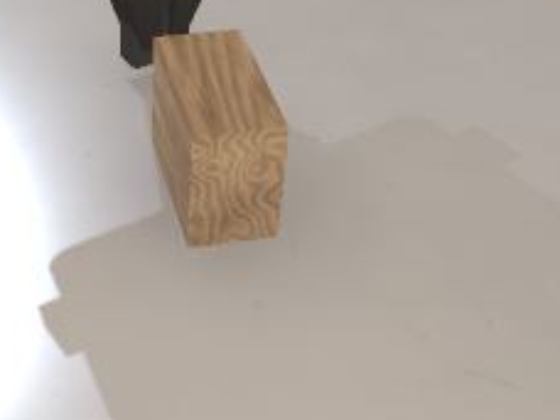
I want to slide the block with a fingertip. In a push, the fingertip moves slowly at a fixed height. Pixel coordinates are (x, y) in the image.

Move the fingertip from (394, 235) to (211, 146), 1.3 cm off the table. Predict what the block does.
It slides, and turns clockwise by about 25° (seen from above).
